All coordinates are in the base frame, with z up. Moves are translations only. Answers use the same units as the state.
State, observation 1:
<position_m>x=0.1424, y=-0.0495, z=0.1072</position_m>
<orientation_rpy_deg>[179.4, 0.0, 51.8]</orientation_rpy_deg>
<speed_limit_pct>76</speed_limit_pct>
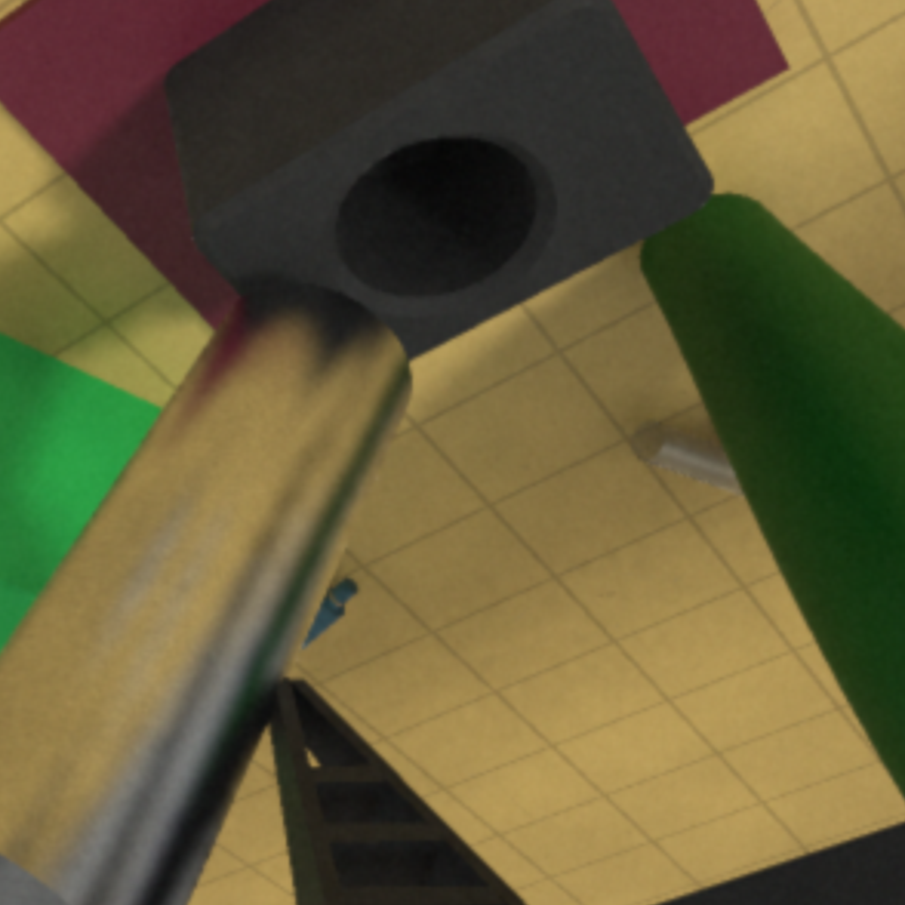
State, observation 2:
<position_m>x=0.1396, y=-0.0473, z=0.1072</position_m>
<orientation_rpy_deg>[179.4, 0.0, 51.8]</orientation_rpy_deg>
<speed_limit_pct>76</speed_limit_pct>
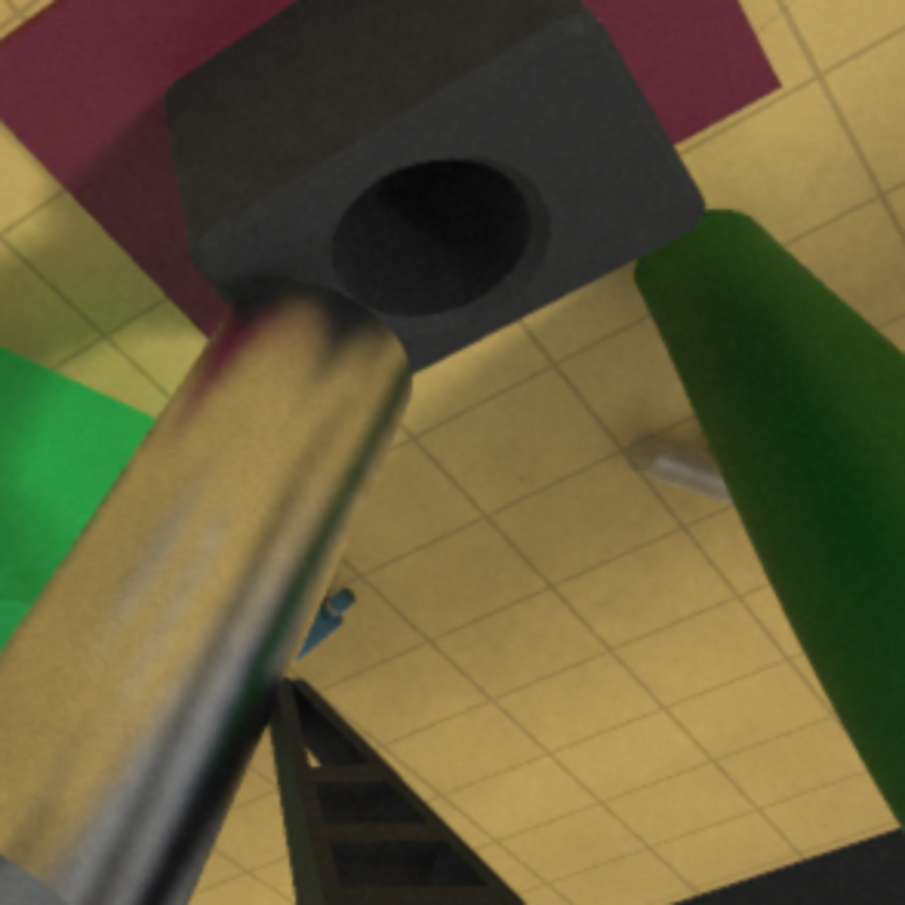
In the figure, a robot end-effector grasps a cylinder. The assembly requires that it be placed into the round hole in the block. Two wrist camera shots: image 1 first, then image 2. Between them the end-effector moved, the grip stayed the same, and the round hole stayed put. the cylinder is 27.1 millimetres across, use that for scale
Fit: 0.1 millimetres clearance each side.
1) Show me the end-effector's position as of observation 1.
x=0.1424, y=-0.0495, z=0.1072

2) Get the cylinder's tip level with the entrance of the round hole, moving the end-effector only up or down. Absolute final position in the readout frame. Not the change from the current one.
x=0.1396, y=-0.0473, z=0.0979

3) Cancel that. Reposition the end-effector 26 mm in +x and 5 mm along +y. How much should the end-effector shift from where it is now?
x=0.0260, y=0.0050, z=0.0000
